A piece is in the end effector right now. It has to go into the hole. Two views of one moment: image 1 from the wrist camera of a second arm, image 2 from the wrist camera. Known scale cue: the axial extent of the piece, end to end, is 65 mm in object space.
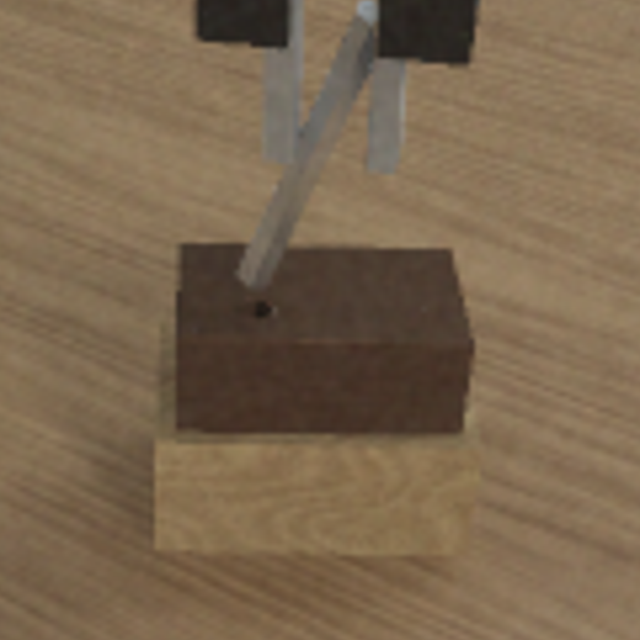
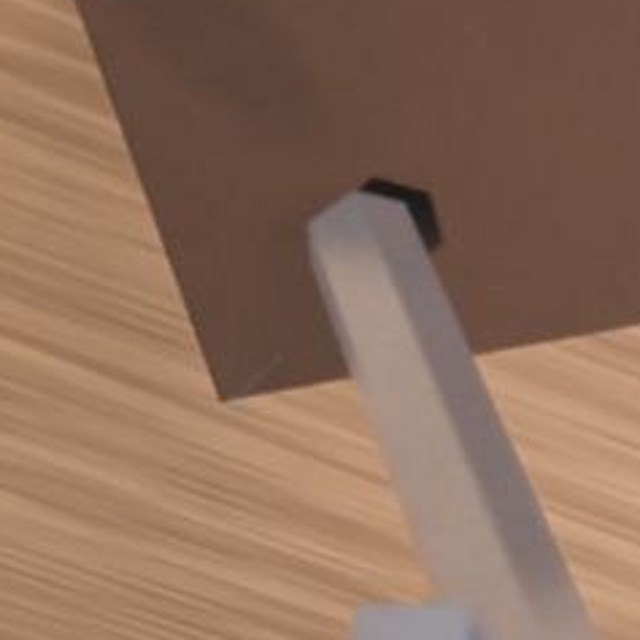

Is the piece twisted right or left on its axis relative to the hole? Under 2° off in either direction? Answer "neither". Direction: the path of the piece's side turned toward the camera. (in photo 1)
left

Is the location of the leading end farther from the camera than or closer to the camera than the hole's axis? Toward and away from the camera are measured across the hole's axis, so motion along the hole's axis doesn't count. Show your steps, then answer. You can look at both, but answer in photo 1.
Photo 1: leading end at [253, 275], hole at [256, 308]
Photo 2: leading end at [358, 235], hole at [387, 228]
Let g be the gap along the axis, d the offset away from photo 1's camera, and s the offset to the right in photo 1
s ≈ -0.9 mm
In photo 1 it looks 6.6 mm out along the axis: 0.87 g + 0.5 d = 6.6
In photo 2 it looks 0.8 mm out along the axis: 0.48 g - 0.82 d - 0.31 s = 0.8
Solving: g = 5.9 mm, d = 2.8 mm
Answer: farther

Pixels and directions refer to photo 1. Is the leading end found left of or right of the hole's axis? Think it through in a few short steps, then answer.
Leading end at [253, 275], hole at [256, 308]
Gap along the axis ≈ 5.9 mm
Pushed straight in, it lands at [252, 301]
Its miss has a component of 4.2 px left
Scale that way ≈ 4.88 px/mm
Offset = 4.2 / 4.88 = 0.9 mm
Answer: left

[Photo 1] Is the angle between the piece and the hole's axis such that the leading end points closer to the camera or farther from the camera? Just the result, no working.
farther

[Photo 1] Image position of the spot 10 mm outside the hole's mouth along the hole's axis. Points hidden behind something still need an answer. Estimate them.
[258, 264]

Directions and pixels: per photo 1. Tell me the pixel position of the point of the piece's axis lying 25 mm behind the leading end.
[295, 185]

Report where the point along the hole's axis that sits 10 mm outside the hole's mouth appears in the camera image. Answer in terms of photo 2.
[374, 300]

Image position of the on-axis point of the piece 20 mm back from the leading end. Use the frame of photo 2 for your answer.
[442, 443]

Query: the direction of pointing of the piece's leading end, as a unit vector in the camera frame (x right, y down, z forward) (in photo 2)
[-0.32, -0.58, 0.75]

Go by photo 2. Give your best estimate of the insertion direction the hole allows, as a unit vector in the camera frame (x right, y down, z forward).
[0.01, -0.45, 0.89]

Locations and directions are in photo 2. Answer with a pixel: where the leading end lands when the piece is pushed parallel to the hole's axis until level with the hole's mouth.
[366, 194]
